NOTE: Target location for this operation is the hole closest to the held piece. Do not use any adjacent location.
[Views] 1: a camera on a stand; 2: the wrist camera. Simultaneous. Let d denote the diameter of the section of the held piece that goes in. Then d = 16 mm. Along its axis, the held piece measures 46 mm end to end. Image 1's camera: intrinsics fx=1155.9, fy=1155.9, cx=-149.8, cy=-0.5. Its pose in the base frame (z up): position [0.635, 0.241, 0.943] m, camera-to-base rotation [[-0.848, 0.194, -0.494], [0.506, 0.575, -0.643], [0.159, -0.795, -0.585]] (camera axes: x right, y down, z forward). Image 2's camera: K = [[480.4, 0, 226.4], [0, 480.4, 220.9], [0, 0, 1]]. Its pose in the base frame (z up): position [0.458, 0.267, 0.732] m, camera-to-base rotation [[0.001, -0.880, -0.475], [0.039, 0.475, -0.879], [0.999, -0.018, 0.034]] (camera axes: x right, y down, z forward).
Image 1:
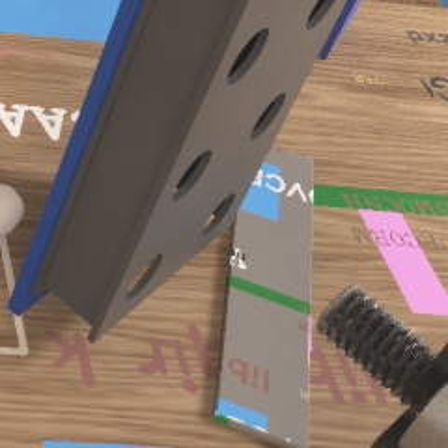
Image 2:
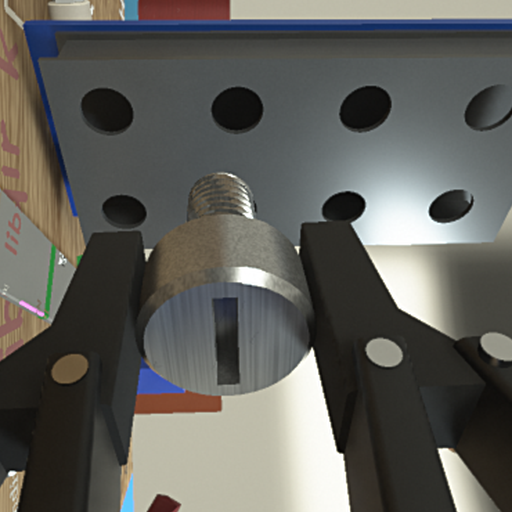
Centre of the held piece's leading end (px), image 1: [335, 306]
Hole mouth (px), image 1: [192, 175]
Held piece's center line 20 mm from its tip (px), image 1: [406, 366]
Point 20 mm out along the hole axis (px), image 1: [257, 222]
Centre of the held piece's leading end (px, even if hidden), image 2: [220, 199]
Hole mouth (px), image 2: [237, 111]
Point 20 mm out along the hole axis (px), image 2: [241, 145]
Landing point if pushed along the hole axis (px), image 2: [216, 109]
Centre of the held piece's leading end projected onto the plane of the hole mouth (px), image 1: [182, 194]
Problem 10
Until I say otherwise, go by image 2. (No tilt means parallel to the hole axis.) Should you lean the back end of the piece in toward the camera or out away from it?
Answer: away
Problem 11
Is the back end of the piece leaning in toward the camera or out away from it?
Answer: toward
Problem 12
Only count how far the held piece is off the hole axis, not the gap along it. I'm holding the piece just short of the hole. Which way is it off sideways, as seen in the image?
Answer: Left.
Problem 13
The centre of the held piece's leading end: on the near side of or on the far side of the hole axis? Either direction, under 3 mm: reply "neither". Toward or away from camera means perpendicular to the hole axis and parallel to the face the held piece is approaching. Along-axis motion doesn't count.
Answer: neither
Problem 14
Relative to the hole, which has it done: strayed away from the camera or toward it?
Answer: toward
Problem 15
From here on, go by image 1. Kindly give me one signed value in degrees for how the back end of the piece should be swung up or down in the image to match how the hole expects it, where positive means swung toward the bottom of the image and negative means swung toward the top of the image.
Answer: -5°
